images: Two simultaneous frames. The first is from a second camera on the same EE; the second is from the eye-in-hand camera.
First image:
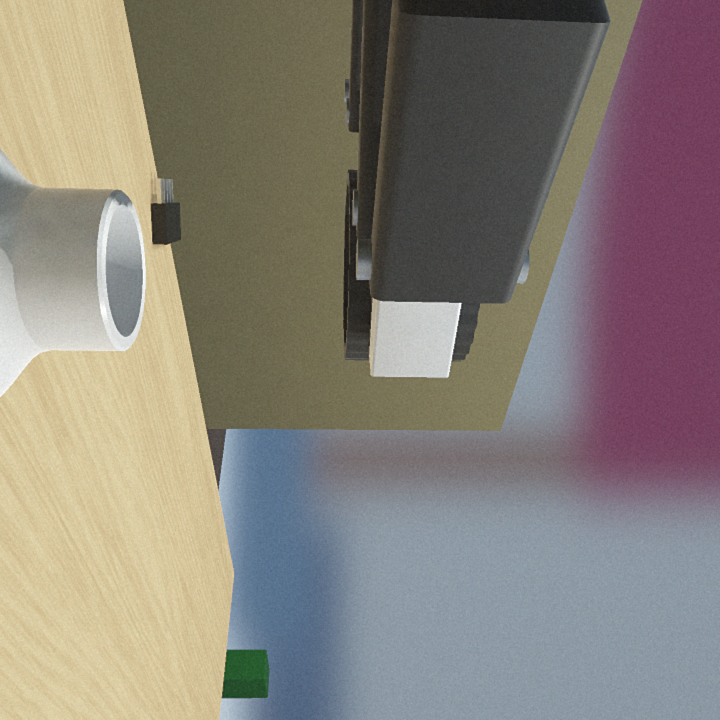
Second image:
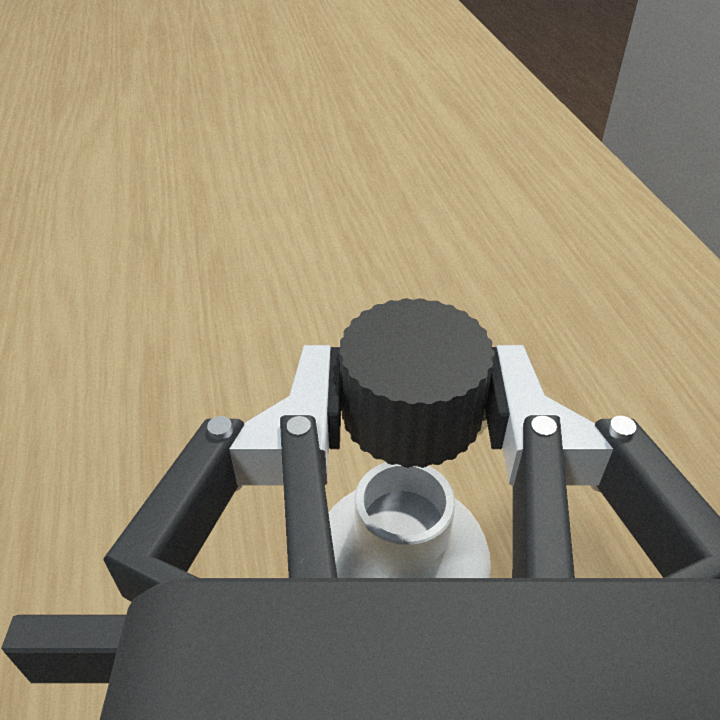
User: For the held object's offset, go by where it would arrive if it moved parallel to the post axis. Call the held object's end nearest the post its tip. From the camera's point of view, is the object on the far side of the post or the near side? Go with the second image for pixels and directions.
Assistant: The near side
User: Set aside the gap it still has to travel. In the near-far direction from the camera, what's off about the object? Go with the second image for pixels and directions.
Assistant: It's too near the camera.
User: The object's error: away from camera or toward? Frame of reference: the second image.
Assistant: Toward the camera.
